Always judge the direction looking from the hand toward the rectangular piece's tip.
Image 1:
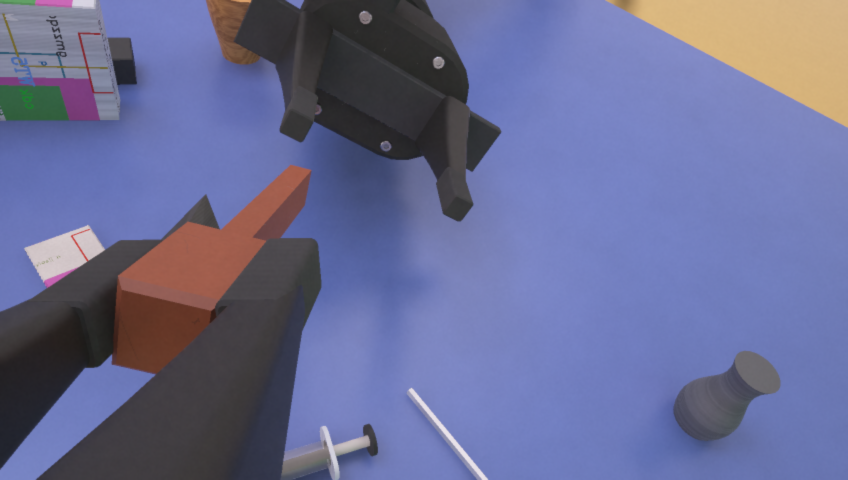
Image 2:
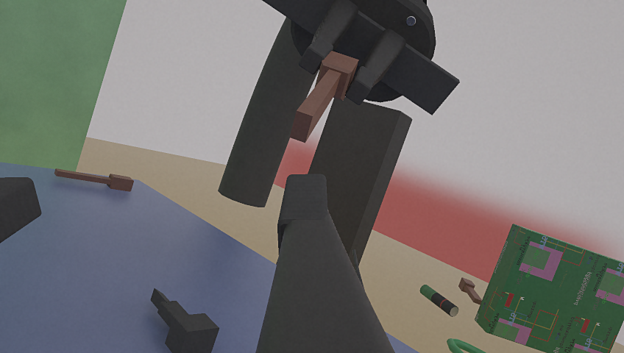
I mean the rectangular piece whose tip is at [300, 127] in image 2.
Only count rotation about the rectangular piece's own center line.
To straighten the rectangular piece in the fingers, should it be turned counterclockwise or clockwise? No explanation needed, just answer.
Counterclockwise
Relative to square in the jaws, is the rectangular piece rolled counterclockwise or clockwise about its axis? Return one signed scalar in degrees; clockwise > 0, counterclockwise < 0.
+16
